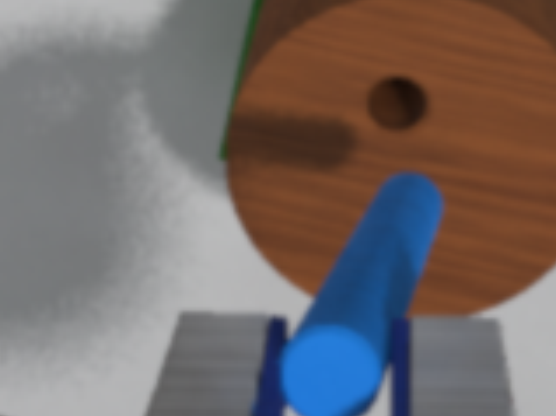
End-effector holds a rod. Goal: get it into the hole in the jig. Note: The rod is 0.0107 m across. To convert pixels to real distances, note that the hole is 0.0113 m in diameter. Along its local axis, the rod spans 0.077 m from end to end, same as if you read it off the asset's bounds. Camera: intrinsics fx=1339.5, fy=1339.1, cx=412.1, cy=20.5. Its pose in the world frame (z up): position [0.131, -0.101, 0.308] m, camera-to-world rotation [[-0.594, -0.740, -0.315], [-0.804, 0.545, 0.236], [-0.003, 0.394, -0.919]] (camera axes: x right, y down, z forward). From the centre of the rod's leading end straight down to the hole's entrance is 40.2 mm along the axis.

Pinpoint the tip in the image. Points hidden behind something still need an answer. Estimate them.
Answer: [409, 204]
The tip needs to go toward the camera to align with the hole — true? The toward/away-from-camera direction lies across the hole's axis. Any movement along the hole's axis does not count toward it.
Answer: no
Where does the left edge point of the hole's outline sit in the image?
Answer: [366, 106]
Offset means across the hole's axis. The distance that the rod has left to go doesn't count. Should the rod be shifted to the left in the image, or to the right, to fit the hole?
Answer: It should be shifted to the left.
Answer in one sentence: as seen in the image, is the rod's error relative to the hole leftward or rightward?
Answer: Its error is rightward.
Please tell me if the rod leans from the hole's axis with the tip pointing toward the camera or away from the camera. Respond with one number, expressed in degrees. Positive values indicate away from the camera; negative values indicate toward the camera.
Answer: 18.0
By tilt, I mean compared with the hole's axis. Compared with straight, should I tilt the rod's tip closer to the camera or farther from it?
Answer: Closer to the camera.
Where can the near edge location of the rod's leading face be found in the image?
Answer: [410, 176]
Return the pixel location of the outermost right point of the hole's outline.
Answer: [426, 107]
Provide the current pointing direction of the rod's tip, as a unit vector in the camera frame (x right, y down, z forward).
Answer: [0.10, -0.09, 0.99]
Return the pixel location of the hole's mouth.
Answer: [396, 106]
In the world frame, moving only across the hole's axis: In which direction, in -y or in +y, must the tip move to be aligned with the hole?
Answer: +y
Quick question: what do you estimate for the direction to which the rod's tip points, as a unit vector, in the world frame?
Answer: [-0.31, 0.10, -0.95]
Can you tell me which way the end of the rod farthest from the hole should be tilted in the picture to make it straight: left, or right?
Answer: Right
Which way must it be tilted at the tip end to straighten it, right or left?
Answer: left
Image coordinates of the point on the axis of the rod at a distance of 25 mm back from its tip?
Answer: [390, 245]
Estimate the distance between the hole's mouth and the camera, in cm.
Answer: 25.0 cm
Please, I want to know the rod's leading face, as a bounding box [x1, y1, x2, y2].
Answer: [380, 176, 438, 233]
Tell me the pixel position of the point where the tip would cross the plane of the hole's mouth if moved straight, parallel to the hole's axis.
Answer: [410, 91]
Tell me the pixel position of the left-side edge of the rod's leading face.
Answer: [380, 203]
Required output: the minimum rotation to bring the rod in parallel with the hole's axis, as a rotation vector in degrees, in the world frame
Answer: [-6, -18, 0]
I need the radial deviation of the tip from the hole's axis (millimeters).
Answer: 4.1
